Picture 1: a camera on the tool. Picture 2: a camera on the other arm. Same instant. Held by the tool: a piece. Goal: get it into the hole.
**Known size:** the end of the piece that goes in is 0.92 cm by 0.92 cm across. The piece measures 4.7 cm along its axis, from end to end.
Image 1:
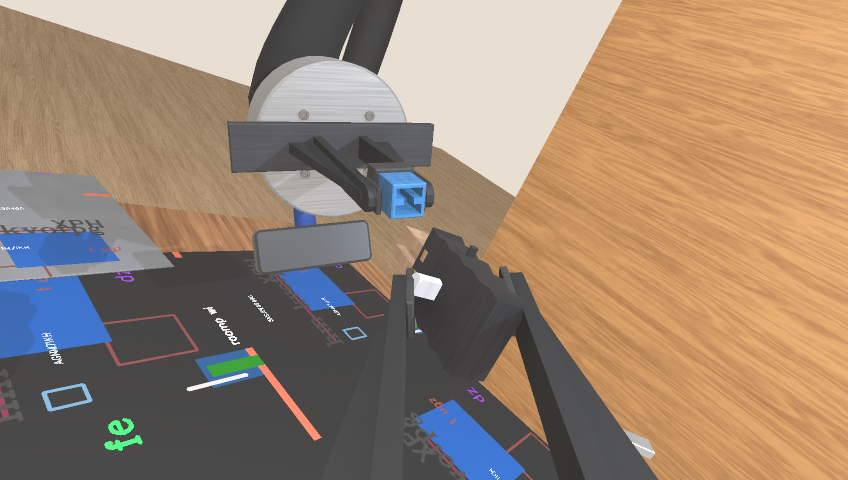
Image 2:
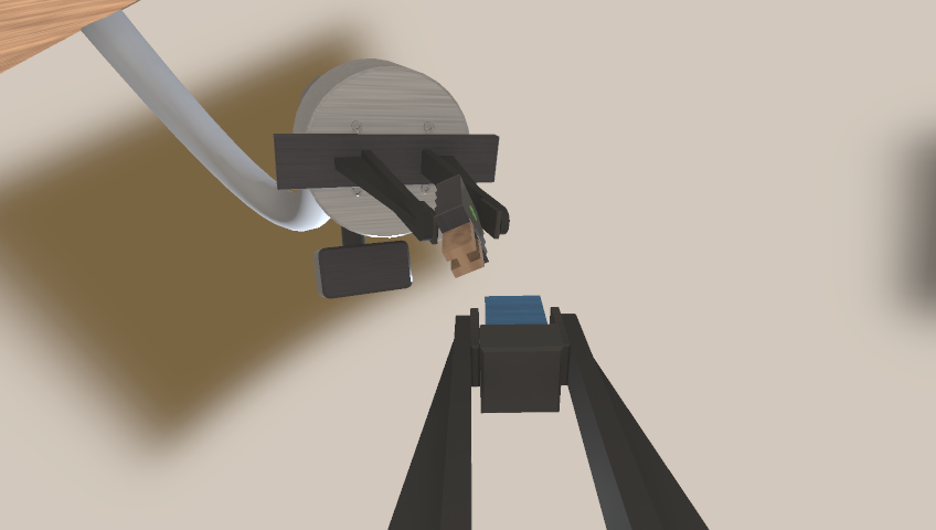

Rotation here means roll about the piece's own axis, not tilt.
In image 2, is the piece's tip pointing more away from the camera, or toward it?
toward
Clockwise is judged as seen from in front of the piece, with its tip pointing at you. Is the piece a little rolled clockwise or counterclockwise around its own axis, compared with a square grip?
counterclockwise
